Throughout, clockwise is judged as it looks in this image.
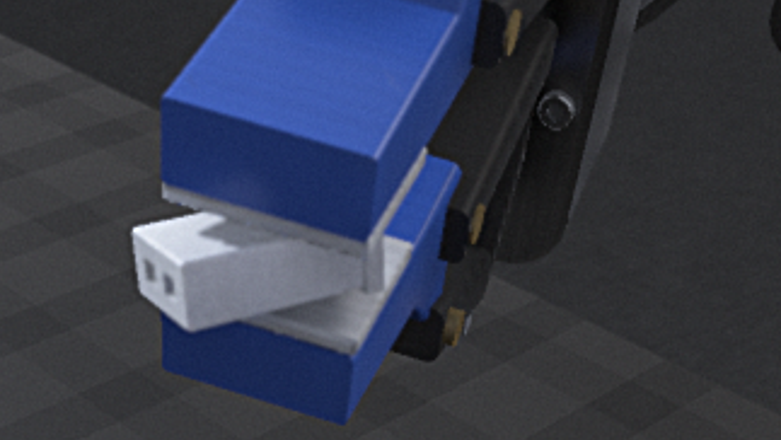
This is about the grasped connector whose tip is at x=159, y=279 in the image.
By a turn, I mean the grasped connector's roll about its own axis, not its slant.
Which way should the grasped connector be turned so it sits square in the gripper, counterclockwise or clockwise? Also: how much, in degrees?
16° clockwise
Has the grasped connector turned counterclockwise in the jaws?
Yes
